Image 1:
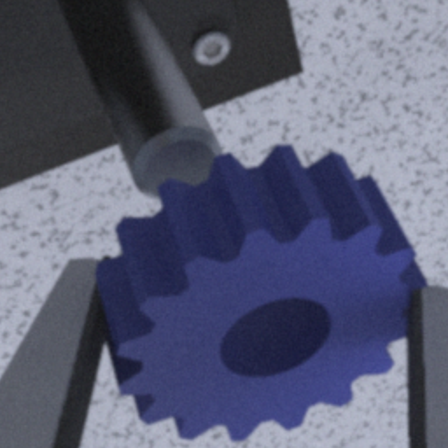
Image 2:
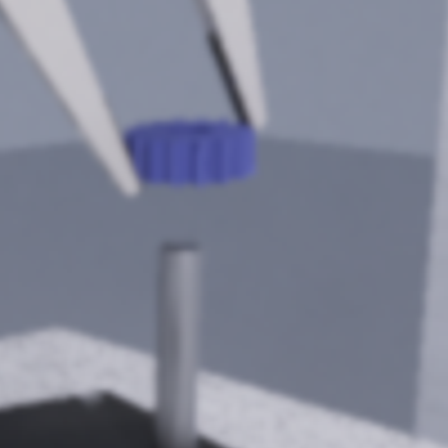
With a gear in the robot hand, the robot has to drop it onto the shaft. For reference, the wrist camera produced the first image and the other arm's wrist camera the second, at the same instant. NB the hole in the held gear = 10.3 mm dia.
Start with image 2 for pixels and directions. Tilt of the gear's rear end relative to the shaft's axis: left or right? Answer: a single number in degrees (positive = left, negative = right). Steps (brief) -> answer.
Leading end at (188, 172)
10 mm back along its center line: (189, 127)
If it were straight, that would be at (190, 126)
The difference has a component of 0.8 px left
At about 4.67 px/mm, that's 0.8 / 4.67 = 0.2 mm
Its rear end leans asin(0.2 / 10) = 1° that way, so its leading end points right
Answer: 1

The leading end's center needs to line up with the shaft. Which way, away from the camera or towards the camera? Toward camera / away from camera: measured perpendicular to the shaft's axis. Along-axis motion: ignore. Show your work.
Image 2: leading end at (188, 172), shaft at (181, 242)
Image 1: leading end at (245, 261), shaft at (180, 170)
Let g be the gap along the axis, d the offset away from image 2's camera, and s the offset to the right in image 2
s ≈ 1.1 mm
In image 2 it looks 15.6 mm out along the axis: 0.98 g + 0.2 d = 15.6
In image 1 it looks 10.3 mm out along the axis: 0.68 g - 0.55 d + 0.49 s = 10.3
Solving: g = 15.6 mm, d = 1.5 mm
Answer: Towards

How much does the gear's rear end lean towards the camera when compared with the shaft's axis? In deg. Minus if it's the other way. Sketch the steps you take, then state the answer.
If it were straight, the gear would be seen about 82° from end-on
It's seen about 78° from end-on
Its rear end leans 82 - 78 = 4° towards the camera, so its leading end points away from the camera
Answer: 4

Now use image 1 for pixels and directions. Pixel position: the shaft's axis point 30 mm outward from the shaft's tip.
(283, 387)

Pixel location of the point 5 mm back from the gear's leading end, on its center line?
(261, 301)

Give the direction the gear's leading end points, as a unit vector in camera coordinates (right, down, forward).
[-0.29, -0.61, 0.74]

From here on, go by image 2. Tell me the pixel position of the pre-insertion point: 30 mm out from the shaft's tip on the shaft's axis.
(185, 107)

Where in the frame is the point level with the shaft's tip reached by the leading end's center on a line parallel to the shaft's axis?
(186, 241)

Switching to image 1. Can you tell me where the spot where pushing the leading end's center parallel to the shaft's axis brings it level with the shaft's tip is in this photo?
(195, 160)
